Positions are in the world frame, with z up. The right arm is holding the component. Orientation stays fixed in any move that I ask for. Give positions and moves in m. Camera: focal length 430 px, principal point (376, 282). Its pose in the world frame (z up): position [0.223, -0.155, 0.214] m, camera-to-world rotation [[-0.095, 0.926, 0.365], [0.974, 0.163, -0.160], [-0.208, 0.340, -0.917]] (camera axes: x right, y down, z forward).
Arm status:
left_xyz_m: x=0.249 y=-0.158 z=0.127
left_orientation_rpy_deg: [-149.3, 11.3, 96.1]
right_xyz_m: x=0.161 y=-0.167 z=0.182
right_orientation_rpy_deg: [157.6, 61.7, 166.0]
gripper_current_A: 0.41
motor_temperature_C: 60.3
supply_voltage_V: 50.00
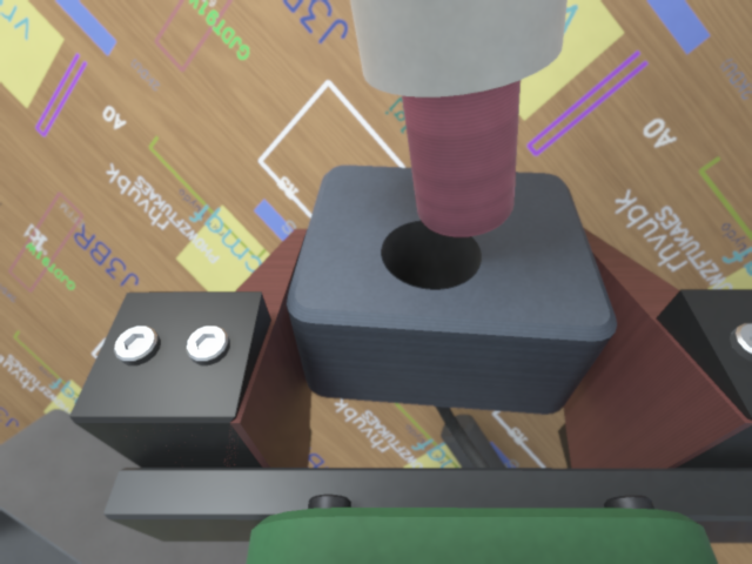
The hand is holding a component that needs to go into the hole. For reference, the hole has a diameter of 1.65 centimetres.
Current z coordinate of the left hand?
0.127
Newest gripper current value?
0.41 A
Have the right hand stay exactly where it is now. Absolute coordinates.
x=0.161 y=-0.167 z=0.182
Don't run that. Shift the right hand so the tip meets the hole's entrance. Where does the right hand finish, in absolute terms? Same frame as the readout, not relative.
x=0.169 y=-0.171 z=0.182
